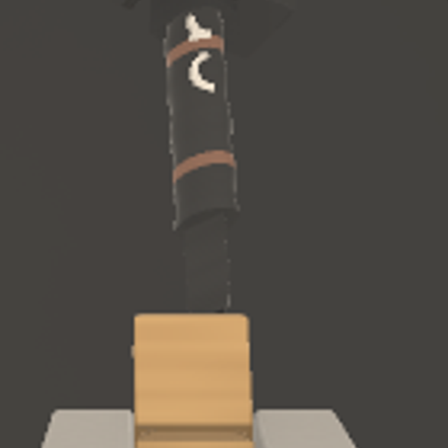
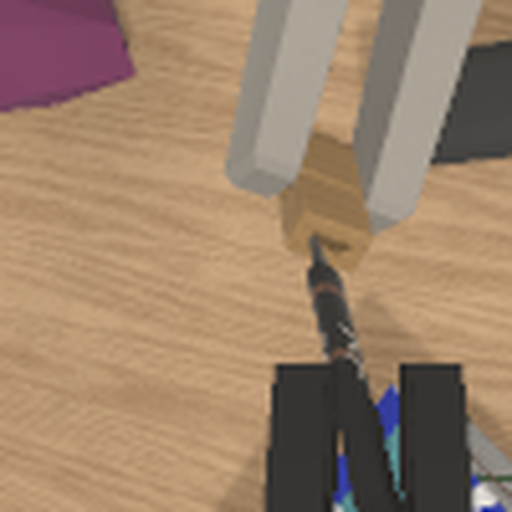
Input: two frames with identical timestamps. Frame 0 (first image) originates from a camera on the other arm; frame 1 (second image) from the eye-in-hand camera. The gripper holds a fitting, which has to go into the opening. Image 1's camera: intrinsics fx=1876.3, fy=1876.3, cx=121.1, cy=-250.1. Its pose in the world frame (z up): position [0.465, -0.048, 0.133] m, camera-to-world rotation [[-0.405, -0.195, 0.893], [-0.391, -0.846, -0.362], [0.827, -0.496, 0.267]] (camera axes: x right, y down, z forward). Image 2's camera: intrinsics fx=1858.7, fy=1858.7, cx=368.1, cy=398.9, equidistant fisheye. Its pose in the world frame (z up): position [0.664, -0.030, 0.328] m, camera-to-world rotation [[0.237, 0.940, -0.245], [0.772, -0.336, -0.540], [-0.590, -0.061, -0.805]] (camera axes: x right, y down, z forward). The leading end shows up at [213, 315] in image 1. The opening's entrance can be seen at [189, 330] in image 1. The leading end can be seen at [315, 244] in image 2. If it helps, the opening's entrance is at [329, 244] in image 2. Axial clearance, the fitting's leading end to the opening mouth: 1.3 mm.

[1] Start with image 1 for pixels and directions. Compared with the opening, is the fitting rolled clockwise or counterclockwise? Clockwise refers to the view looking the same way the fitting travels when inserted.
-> clockwise

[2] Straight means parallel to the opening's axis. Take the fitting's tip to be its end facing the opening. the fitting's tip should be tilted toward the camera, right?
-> yes

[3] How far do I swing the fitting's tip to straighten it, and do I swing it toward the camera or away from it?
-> 2°, toward the camera

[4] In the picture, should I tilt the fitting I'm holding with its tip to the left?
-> Yes

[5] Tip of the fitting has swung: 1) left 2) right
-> 2

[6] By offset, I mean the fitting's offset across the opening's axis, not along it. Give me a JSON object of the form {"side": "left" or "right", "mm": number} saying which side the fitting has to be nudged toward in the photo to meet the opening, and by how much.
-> {"side": "left", "mm": 2}
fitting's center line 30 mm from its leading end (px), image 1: [193, 24]
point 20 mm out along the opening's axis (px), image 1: [183, 128]
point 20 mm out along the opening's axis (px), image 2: [347, 342]
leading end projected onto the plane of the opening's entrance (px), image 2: [314, 239]
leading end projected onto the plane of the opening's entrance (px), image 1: [213, 329]
